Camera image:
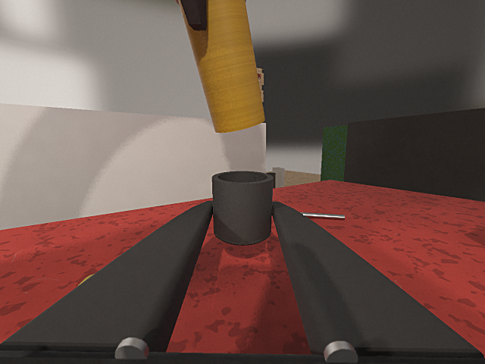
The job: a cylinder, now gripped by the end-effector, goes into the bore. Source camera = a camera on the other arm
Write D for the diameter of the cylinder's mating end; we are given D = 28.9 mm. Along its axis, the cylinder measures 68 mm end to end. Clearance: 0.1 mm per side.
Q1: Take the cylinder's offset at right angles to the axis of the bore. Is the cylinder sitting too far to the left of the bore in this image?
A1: Yes
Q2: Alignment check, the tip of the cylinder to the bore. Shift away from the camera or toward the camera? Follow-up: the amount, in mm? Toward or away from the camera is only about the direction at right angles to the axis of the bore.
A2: Hard to tell from this view: somewhere between 7 mm toward and 5 mm away. A closer look or another angle would help.
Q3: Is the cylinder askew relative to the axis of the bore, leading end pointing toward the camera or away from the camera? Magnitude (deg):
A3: away, 13°
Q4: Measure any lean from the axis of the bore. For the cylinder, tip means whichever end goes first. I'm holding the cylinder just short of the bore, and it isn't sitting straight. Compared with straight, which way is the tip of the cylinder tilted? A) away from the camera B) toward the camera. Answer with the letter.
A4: A
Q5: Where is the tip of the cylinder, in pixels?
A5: (239, 124)
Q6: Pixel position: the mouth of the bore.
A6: (242, 176)
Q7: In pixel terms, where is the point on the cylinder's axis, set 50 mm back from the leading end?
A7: (215, 15)
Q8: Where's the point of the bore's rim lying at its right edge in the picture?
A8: (267, 176)
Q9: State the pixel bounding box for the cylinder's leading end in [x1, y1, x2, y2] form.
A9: [214, 117, 265, 132]
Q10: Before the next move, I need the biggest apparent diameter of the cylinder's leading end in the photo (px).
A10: 51 px
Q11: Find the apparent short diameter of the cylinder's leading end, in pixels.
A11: 9 px
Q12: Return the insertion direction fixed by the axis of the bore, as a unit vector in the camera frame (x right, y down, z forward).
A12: [0.00, 0.97, 0.23]
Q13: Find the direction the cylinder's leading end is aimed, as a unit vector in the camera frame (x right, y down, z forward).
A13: [0.22, 0.88, 0.43]
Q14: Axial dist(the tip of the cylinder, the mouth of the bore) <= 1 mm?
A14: no
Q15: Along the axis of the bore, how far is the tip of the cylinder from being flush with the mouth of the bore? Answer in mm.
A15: 29 mm
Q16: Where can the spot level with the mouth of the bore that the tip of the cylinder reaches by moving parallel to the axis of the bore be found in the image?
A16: (239, 175)
